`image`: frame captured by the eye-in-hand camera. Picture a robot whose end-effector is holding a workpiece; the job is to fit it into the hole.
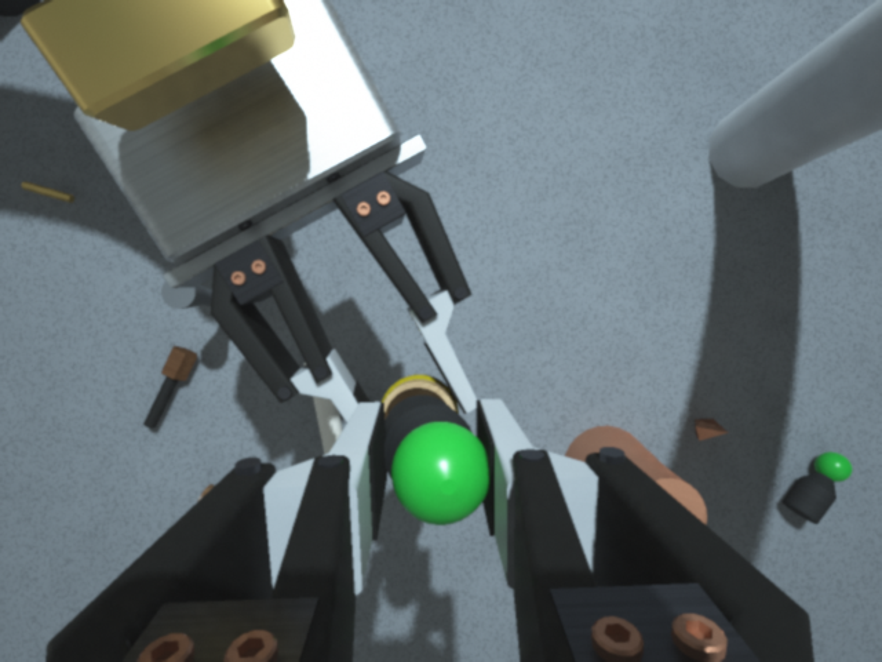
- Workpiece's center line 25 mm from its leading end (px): (430, 452)
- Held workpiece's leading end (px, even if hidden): (421, 434)
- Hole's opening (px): (417, 421)
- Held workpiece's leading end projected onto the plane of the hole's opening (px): (423, 421)
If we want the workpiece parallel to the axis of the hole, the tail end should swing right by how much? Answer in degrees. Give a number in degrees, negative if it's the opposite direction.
-7.4
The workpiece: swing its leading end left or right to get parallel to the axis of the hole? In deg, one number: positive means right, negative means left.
7.4
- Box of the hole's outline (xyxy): [383, 387, 451, 455]
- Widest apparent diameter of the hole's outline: 68 px
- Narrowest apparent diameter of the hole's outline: 67 px
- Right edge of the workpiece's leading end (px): (458, 433)
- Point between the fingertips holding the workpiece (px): (431, 439)
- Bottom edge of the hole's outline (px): (417, 455)
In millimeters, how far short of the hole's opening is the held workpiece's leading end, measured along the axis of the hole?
Hard to tell when looking along the axis: about 23 to 42 mm. A side view would help.
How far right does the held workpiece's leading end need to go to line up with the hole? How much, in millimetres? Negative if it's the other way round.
-2
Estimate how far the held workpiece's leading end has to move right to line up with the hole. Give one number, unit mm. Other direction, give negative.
-2
